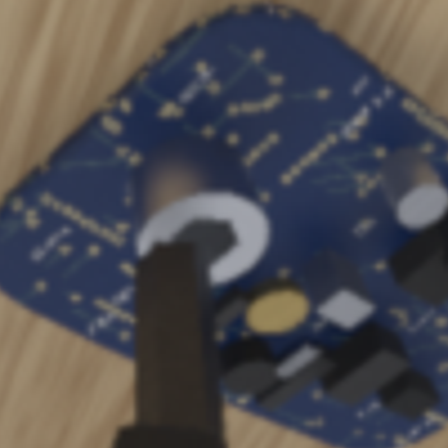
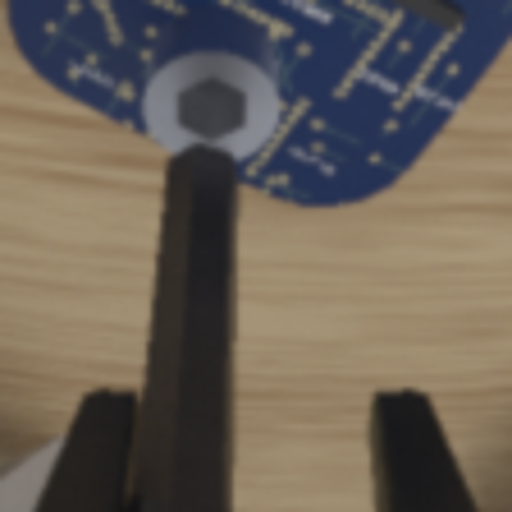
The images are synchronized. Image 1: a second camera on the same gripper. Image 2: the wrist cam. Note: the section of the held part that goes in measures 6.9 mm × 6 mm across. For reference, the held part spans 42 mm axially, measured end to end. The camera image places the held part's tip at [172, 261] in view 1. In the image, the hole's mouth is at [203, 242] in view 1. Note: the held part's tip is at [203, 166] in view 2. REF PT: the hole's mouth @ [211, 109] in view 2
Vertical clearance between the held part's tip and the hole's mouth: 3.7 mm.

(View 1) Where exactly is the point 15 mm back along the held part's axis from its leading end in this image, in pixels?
[178, 382]
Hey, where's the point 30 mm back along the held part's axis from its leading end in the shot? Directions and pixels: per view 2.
[186, 445]
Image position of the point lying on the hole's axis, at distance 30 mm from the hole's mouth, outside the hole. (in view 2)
[205, 341]
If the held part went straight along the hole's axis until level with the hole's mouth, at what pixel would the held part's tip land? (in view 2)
[204, 143]
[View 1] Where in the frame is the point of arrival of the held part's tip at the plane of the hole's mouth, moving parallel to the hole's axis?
[166, 234]
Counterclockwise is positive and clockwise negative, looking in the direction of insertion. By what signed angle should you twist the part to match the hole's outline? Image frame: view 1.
-11°
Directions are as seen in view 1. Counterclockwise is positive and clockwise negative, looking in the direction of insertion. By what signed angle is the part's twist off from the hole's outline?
+11°
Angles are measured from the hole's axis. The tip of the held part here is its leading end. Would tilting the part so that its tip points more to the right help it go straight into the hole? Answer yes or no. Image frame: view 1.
no
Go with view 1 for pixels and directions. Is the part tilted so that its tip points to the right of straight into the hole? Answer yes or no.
yes
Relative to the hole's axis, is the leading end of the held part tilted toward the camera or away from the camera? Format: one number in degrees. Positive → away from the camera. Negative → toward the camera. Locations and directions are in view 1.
4
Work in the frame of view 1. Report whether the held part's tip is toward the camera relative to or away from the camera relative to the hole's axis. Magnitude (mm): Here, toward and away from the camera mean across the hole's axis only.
Toward, 2 mm
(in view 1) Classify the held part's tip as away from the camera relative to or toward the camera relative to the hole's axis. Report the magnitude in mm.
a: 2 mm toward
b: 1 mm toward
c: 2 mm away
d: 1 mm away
a
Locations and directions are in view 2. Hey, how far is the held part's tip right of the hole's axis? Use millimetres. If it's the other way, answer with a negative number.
-1
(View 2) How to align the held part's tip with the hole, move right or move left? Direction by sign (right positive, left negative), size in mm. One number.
1
